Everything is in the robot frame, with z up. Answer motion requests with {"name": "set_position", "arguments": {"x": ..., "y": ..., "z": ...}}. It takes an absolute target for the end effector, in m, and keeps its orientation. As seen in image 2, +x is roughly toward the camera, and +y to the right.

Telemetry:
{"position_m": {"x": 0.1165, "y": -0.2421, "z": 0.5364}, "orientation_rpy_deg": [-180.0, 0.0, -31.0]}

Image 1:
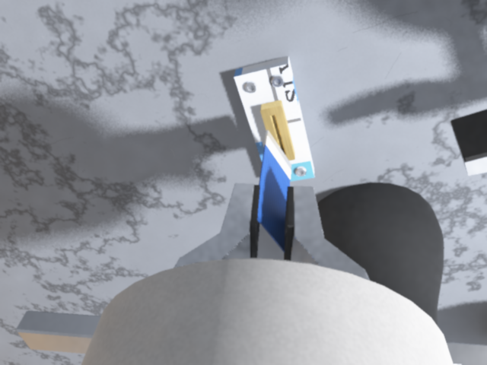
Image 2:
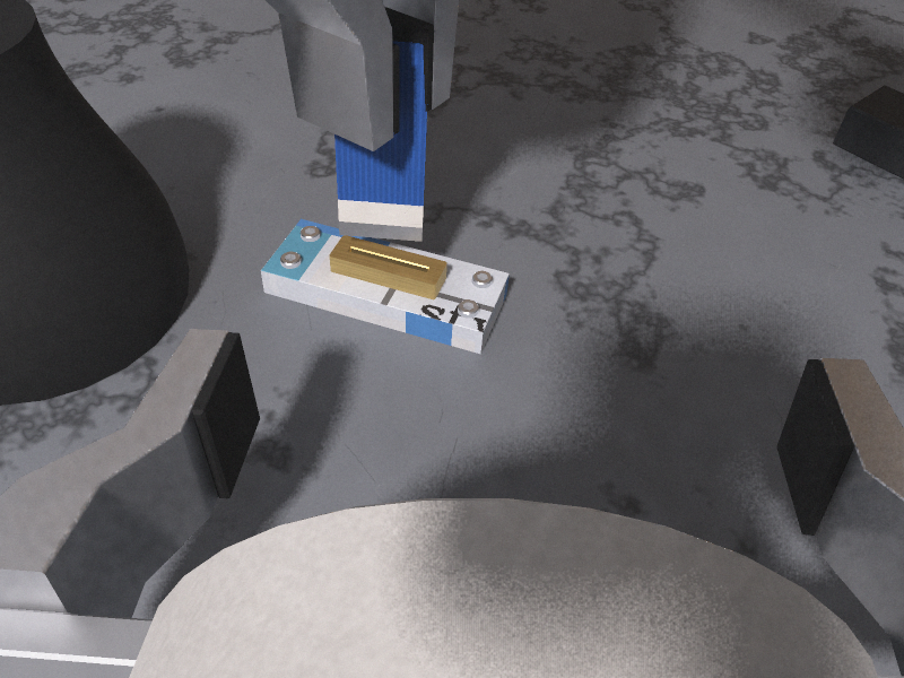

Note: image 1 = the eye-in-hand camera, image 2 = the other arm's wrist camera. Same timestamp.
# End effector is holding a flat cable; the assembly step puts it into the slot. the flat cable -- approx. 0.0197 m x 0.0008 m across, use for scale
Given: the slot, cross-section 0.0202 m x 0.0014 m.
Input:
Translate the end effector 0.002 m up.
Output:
{"name": "set_position", "arguments": {"x": 0.1165, "y": -0.2421, "z": 0.5384}}

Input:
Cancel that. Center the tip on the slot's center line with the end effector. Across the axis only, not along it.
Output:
{"name": "set_position", "arguments": {"x": 0.1170, "y": -0.2404, "z": 0.5364}}
